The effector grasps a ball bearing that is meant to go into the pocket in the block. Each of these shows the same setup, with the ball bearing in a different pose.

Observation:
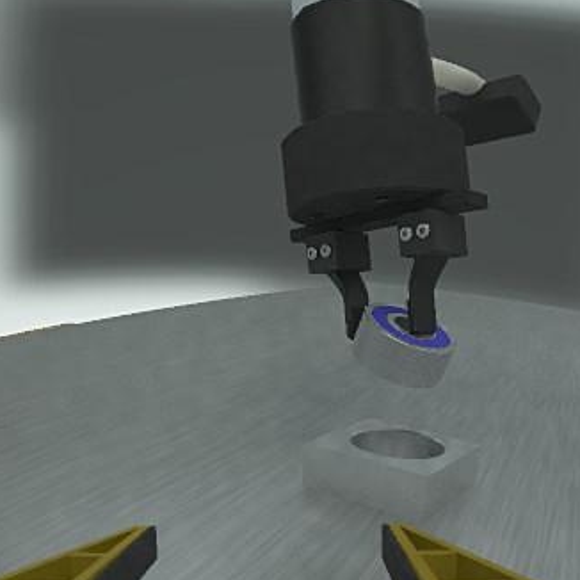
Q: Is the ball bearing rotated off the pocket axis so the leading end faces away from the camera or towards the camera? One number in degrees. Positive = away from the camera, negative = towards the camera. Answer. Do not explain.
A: 15.3
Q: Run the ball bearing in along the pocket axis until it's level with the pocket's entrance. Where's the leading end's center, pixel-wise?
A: (388, 439)

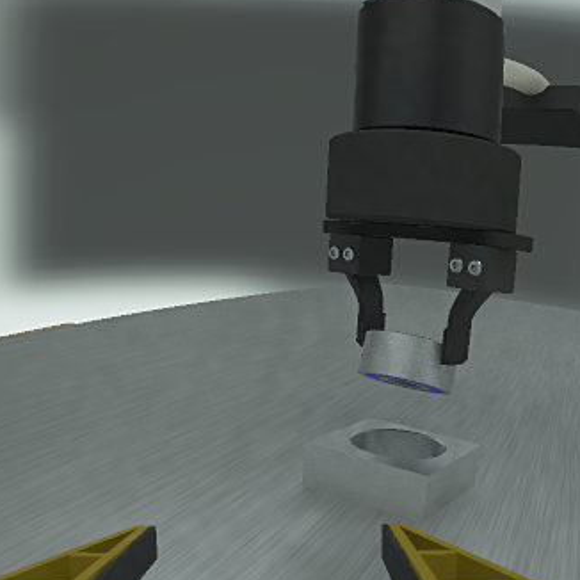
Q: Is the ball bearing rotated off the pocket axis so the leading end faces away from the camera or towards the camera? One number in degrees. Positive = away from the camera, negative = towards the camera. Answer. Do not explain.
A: -17.2
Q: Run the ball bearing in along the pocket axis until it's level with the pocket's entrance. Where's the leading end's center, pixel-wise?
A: (398, 442)

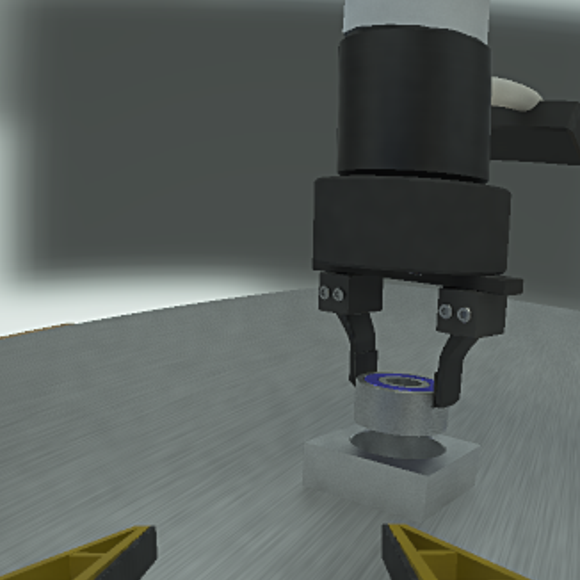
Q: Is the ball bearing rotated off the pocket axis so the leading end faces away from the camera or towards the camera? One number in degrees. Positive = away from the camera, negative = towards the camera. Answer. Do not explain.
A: -0.1
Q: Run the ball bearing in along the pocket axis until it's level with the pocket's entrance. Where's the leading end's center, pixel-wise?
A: (397, 442)

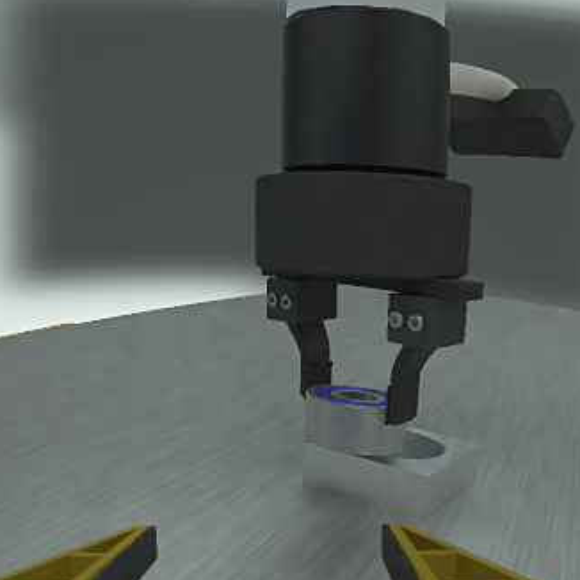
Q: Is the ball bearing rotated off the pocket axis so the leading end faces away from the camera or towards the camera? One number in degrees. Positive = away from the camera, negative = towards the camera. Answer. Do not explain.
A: -1.6
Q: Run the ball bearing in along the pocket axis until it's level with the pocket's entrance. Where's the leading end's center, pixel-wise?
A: (351, 456)

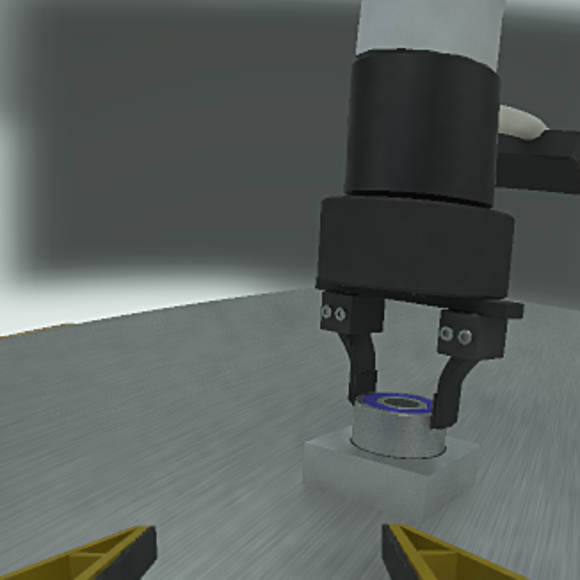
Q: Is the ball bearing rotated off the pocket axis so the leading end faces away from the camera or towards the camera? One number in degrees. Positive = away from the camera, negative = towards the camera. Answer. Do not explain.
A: 0.0
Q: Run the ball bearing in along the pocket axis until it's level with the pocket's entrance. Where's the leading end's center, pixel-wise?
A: (398, 442)

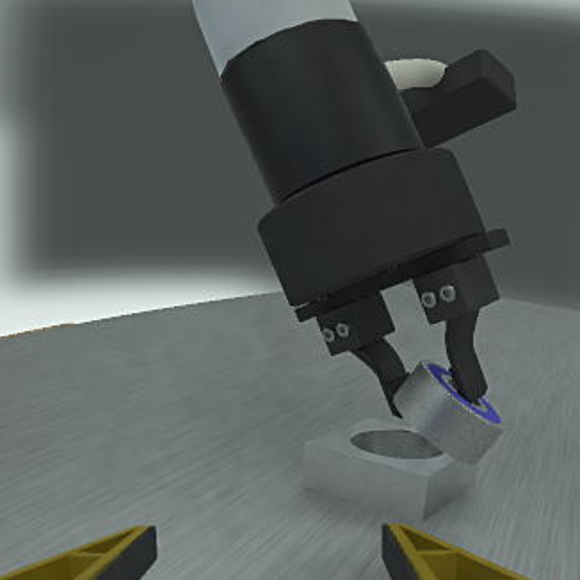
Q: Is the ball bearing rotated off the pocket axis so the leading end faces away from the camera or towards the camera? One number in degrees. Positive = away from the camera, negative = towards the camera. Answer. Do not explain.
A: 2.8
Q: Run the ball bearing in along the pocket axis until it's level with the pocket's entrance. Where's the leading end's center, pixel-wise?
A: (431, 470)
